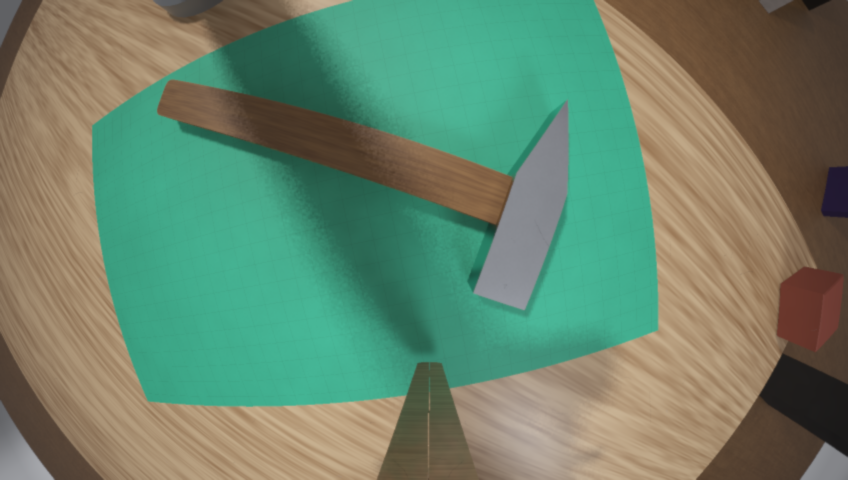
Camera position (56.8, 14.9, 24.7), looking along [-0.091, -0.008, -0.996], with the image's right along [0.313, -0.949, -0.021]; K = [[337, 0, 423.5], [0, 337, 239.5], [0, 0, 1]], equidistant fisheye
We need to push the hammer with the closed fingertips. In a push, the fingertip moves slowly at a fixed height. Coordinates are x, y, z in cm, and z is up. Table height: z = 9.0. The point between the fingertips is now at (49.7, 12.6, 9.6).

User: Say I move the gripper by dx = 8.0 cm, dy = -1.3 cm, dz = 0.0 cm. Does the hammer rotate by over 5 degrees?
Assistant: Yes

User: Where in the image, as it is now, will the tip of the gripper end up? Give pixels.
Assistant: (511, 216)

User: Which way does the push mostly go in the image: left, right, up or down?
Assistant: up
